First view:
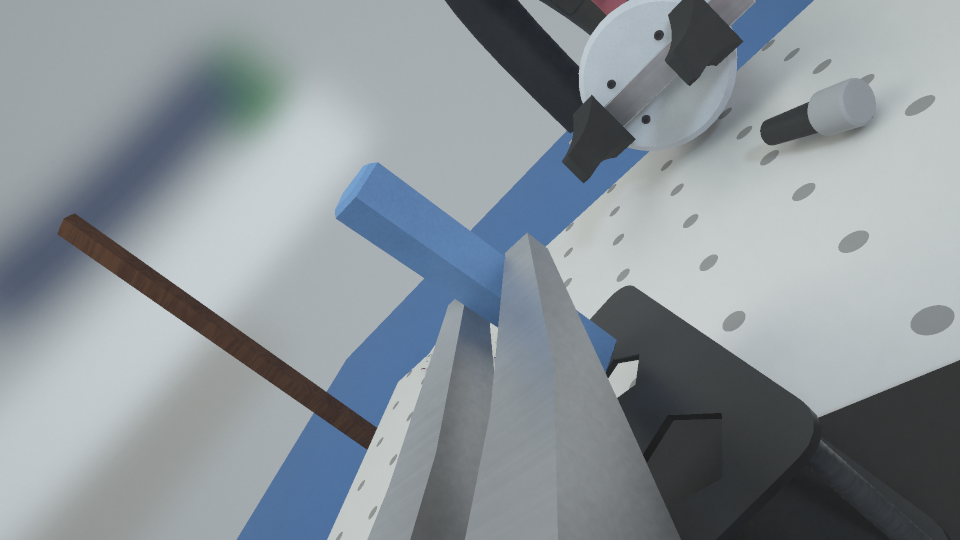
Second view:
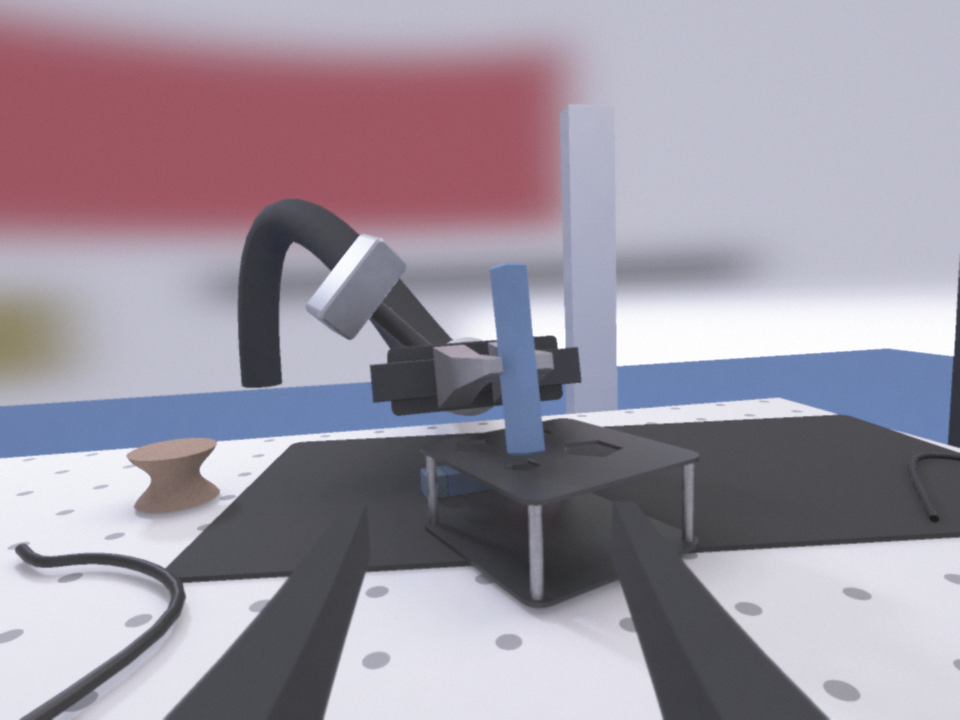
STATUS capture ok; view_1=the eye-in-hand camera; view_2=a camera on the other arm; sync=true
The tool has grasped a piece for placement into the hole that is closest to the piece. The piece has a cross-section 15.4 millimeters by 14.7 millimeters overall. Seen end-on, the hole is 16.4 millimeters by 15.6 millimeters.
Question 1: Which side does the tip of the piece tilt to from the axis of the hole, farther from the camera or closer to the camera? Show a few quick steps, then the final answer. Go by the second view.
If it were straight, the piece would be seen about 73° from end-on
It's seen about 83° from end-on
Its back end leans 83 - 73 = 10° farther from the camera, so its tip points closer to the camera
Final answer: closer
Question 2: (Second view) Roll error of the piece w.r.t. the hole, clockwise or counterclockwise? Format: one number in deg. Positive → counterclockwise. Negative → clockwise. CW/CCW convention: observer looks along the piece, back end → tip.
-21
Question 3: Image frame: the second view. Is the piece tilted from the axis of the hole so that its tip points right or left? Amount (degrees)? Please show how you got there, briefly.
Tip at x=526, y=453
50 mm back along its center line: x=515, y=333
If it were straight, that would be at x=523, y=333
The difference has a component of 8.1 px left
At about 2.44 px/mm, that's 8.1 / 2.44 = 3.3 mm
Its back end leans asin(3.3 / 50) = 4° that way, so its tip points right
Final answer: 4° right
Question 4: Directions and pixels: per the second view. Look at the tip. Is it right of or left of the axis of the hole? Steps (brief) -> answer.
Tip at x=526, y=453, hole at x=521, y=464
Gap along the axis ≈ 5.9 mm
Pushed straight in, it lands at x=527, y=467
Its miss has a component of 5.6 px right
Scale that way ≈ 2.39 px/mm
Offset = 5.6 / 2.39 = 2.3 mm
Final answer: right
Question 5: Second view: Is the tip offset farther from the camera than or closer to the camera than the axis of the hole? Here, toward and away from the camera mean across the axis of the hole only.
closer
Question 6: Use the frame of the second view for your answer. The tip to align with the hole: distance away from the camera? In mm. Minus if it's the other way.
+3.8
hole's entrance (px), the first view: x=616, y=378
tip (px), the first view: x=596, y=358
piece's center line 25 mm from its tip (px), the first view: x=530, y=311
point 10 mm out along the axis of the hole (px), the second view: x=520, y=441
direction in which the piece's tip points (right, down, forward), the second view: [0.10, 0.99, -0.05]
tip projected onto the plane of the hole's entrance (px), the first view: x=611, y=371
